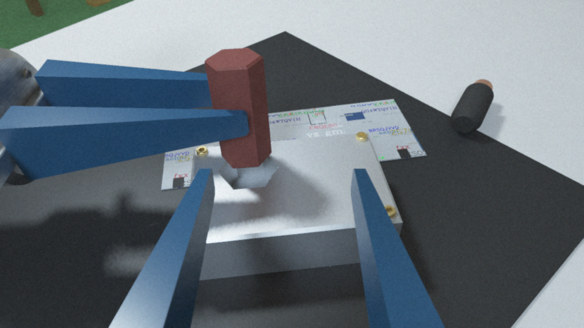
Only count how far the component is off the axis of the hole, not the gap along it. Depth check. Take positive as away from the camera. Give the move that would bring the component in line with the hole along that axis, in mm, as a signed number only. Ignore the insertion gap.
-4

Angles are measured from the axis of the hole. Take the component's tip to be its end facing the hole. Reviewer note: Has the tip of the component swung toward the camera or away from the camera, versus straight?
The tip has swung 6.4° toward the camera.

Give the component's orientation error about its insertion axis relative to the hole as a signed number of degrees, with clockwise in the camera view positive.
3.0°
